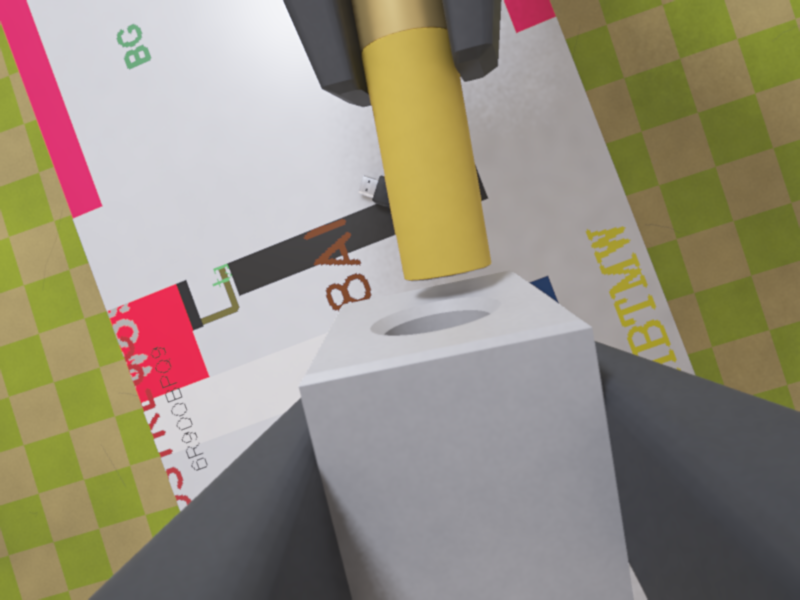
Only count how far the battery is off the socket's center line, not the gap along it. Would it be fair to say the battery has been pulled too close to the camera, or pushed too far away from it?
pushed
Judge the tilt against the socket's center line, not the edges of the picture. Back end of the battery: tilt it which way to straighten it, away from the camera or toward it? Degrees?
Toward the camera, 3°
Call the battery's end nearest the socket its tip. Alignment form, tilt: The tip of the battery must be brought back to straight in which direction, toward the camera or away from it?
The tip must be brought back 3° away from the camera.
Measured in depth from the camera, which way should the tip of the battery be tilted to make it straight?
Away from the camera
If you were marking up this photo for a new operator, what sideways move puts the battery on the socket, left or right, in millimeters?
Left, 3 mm
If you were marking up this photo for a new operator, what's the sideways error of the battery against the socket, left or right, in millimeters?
Right, 3 mm
